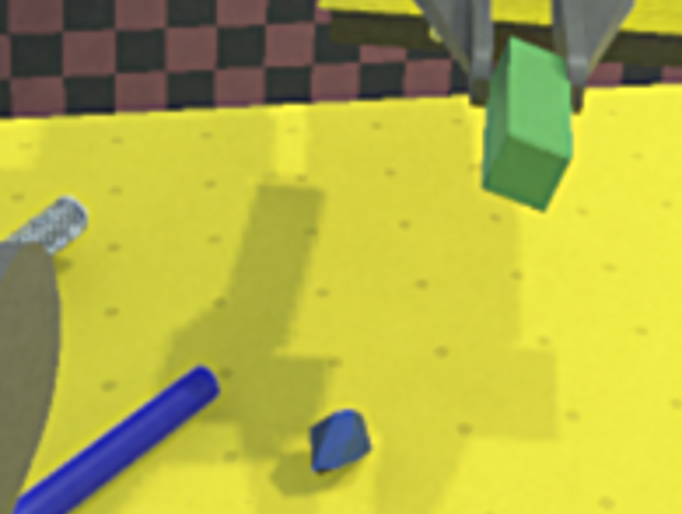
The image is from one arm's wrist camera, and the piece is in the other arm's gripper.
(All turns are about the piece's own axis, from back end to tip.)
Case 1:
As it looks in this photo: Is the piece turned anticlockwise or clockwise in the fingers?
Clockwise

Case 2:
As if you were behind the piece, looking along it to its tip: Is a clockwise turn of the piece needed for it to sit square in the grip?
Yes
